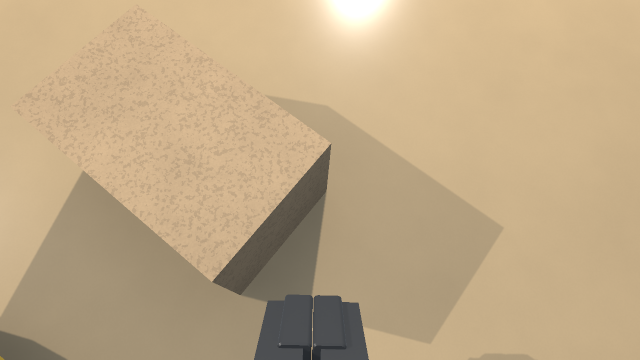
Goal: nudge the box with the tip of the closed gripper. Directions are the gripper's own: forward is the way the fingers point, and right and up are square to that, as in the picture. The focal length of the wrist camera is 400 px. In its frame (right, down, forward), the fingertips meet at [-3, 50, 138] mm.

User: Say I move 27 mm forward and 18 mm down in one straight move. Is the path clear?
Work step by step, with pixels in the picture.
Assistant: Path of the gripper's tip: [312, 325] to [312, 326]
Height above the table: 50 mm to 17 mm
Nothing is in the way.
Answer: Yes.

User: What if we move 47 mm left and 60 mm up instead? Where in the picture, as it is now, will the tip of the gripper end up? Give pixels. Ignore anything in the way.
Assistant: [166, 150]

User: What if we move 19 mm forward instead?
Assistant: [313, 296]

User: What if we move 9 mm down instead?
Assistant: [312, 347]
